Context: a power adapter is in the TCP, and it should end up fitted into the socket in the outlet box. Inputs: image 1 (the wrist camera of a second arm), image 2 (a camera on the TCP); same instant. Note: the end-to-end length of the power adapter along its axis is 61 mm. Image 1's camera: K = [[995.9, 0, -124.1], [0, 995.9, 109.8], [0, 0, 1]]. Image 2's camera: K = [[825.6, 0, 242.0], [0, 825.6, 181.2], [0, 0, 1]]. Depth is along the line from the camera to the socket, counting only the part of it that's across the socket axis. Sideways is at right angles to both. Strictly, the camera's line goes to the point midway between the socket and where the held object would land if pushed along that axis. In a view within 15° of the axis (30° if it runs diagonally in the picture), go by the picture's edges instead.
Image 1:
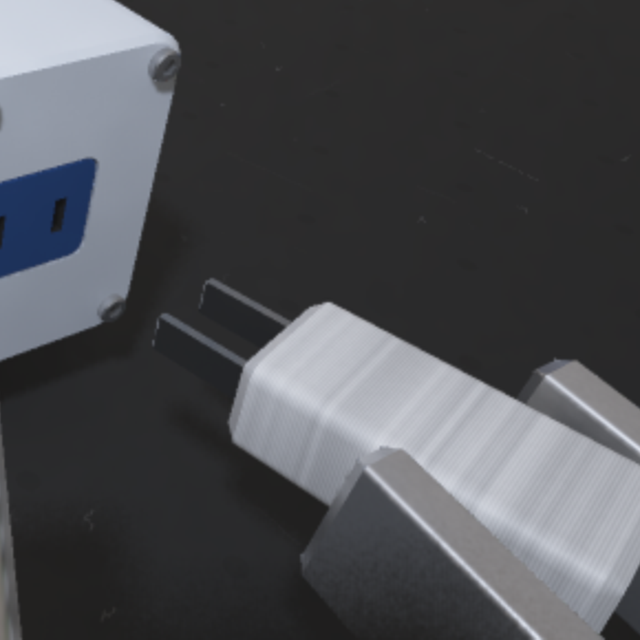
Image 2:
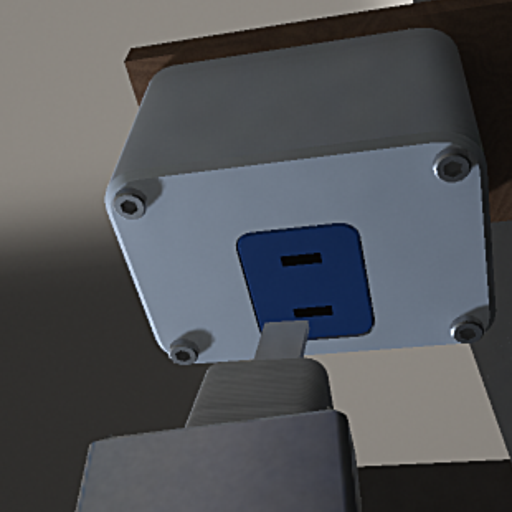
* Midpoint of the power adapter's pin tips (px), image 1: [180, 311]
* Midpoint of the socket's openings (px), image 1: [28, 224]
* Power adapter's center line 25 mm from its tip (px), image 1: [335, 402]
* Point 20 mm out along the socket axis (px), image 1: [101, 296]
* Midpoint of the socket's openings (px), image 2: [307, 286]
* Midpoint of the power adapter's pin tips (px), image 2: [294, 362]
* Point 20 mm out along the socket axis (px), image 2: [302, 370]
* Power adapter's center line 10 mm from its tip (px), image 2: [284, 403]
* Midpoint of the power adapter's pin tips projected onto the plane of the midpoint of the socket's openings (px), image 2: [302, 243]
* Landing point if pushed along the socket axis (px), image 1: [74, 214]

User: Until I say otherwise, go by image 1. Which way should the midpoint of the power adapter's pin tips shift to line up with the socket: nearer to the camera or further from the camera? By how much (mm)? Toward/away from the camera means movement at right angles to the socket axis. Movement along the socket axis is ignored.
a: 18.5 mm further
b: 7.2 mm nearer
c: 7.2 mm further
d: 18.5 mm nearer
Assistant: b

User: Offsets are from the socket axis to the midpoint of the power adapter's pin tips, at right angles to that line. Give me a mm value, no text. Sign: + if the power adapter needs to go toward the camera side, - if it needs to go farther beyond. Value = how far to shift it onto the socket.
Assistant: 7.2

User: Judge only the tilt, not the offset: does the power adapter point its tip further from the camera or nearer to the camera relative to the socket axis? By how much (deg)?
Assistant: 8.5° nearer

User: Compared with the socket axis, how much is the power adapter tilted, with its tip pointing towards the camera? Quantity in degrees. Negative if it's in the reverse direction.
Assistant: +8.5

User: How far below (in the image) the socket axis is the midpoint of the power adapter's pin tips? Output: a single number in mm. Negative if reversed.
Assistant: -6.8

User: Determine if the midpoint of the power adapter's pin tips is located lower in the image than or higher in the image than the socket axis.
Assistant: Higher
